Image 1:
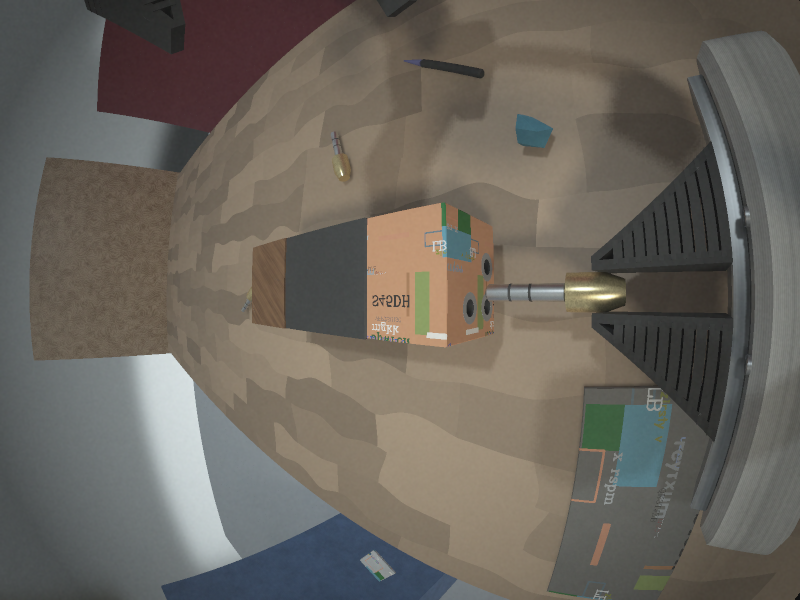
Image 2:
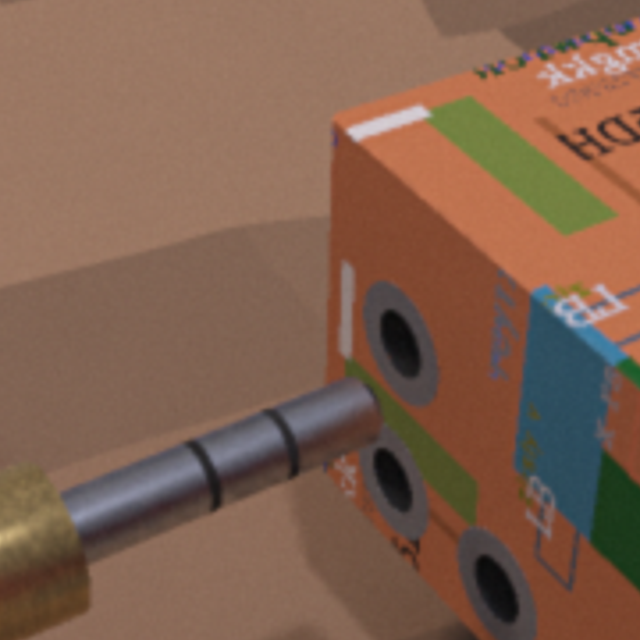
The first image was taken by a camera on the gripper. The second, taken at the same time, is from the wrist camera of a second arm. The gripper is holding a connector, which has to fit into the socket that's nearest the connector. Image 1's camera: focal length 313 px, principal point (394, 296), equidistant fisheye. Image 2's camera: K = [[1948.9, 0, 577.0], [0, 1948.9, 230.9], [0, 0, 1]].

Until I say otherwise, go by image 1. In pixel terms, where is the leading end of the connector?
(487, 292)
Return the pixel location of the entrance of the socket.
(470, 308)
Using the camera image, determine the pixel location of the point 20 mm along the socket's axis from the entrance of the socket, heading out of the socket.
(520, 309)
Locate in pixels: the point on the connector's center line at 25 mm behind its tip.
(553, 292)
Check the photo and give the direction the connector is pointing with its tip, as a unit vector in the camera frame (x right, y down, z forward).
[-0.77, 0.00, 0.64]
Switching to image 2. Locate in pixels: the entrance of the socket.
(400, 344)
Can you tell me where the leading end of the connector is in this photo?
(369, 406)
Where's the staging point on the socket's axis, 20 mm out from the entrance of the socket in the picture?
(207, 420)
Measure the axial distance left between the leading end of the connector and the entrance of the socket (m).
0.0072
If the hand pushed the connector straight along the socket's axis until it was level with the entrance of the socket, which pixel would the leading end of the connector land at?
(436, 378)
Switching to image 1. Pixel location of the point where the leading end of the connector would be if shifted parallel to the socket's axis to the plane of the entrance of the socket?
(470, 292)
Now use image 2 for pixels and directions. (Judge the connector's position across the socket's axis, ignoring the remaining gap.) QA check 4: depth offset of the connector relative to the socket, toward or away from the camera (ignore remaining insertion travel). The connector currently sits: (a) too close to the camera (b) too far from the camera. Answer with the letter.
a
